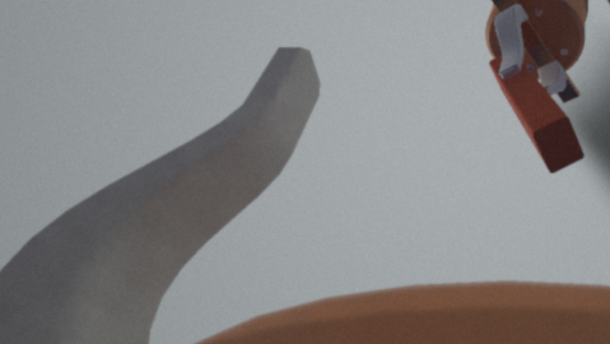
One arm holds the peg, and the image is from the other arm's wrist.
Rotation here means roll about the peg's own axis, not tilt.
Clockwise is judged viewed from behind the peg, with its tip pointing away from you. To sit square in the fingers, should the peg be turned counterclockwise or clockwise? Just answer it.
clockwise

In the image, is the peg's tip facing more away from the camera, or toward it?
toward
